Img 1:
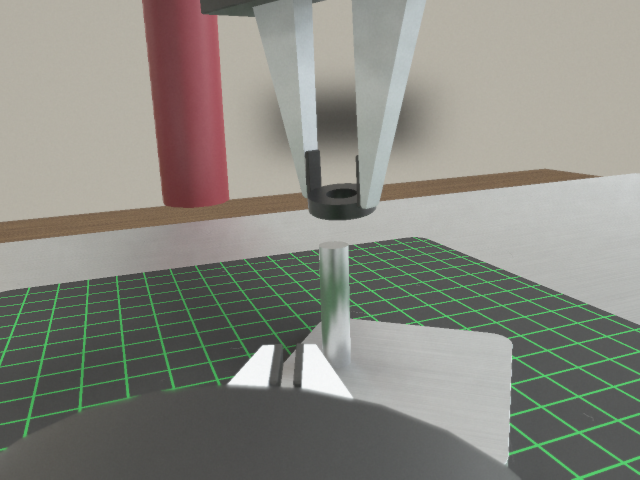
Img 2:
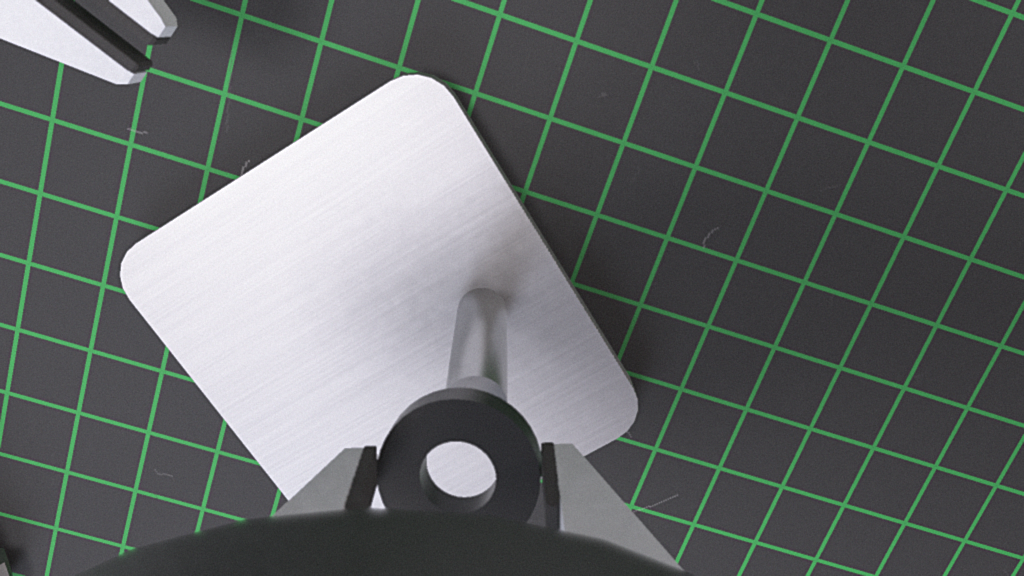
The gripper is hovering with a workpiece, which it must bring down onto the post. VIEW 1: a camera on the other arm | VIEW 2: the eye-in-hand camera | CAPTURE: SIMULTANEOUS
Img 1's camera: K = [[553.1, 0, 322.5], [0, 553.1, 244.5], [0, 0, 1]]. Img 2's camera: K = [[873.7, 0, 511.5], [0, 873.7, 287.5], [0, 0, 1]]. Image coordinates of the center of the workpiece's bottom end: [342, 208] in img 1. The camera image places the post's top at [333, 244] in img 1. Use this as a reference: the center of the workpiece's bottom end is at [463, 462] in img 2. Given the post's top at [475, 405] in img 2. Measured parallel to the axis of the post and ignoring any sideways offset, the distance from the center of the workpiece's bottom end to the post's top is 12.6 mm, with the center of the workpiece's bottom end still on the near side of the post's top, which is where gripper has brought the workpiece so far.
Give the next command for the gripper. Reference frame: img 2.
Swing the workpiece's tail end 6° right and 6° to the far side, pivoting on its leading end. Shift the workpiece 1.2 mm right and 3.3 mm to the near side. Then push it straight on.

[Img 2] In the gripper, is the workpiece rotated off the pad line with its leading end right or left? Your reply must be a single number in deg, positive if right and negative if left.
5
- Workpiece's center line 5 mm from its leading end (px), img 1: [341, 195]
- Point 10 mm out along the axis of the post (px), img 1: [332, 216]
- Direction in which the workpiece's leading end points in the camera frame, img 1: [0.07, 0.92, 0.39]
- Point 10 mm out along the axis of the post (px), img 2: [473, 434]
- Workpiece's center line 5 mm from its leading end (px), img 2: [458, 476]
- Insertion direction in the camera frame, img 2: [-0.01, -0.31, 0.95]
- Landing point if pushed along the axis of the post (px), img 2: [466, 423]
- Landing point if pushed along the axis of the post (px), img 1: [343, 243]

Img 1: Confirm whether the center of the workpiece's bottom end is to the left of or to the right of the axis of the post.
Right
